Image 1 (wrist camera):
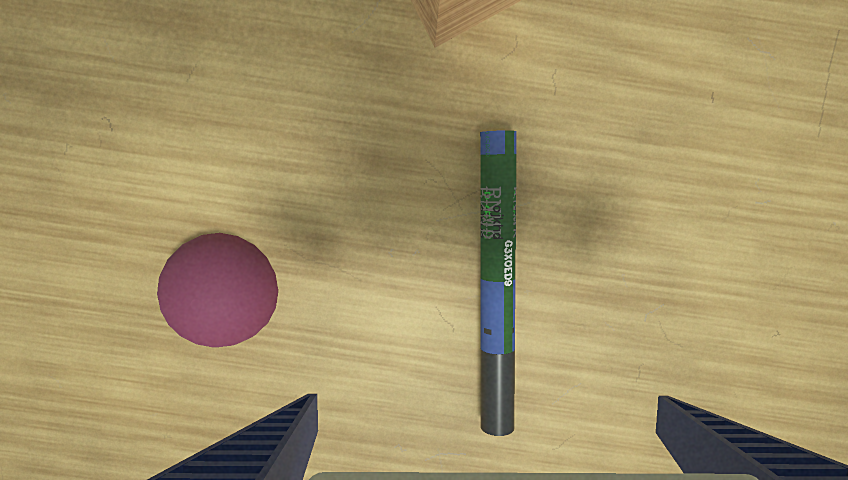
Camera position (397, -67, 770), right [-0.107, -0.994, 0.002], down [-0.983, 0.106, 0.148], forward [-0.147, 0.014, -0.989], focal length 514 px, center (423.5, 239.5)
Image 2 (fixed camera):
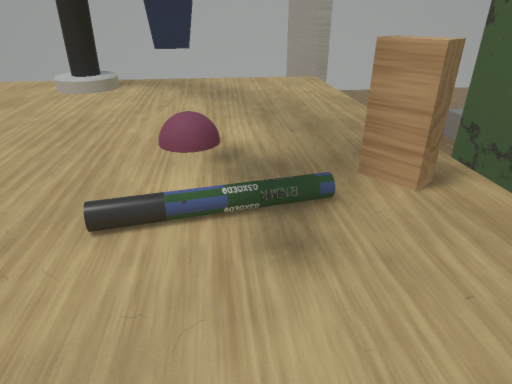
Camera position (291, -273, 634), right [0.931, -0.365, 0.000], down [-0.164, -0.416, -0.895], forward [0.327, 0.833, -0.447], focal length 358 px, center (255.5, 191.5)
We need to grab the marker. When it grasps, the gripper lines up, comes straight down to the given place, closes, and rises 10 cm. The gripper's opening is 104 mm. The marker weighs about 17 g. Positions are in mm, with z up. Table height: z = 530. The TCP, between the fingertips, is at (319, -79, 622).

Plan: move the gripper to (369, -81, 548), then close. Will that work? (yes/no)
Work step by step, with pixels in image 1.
Open fingertips: (342, 223) and (581, 224)
Their height above the table: 18 mm
Way in: clear.
Between the pads: nothing. They close 2 mm short of it.
Answer: no

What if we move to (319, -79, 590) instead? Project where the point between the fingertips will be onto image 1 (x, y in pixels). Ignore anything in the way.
(476, 371)

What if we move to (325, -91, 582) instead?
(504, 345)

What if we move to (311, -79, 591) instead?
(479, 395)

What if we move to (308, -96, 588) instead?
(525, 391)

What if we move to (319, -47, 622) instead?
(386, 423)

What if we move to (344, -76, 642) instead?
(477, 364)

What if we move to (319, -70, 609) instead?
(457, 397)

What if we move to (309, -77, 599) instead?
(476, 408)
